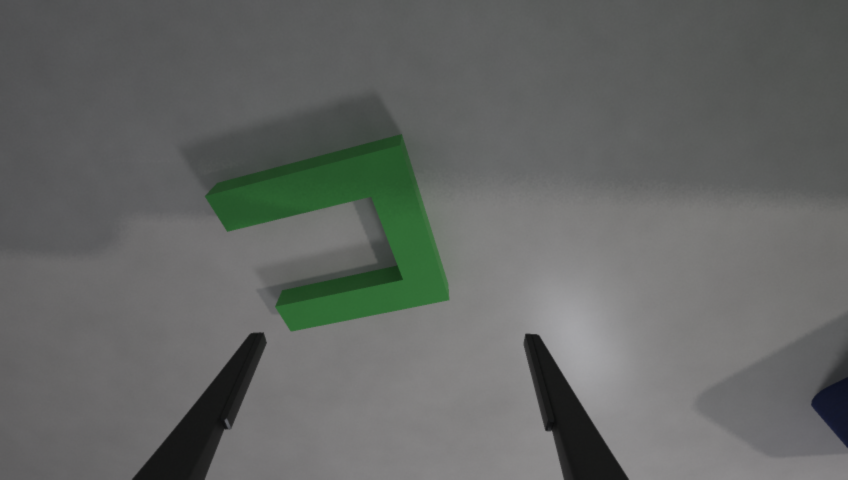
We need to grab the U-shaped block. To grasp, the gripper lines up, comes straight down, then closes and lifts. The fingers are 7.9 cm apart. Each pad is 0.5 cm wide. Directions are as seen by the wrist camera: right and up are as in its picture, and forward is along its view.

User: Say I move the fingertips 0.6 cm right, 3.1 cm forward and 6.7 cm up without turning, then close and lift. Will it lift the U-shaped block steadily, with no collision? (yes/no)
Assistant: no
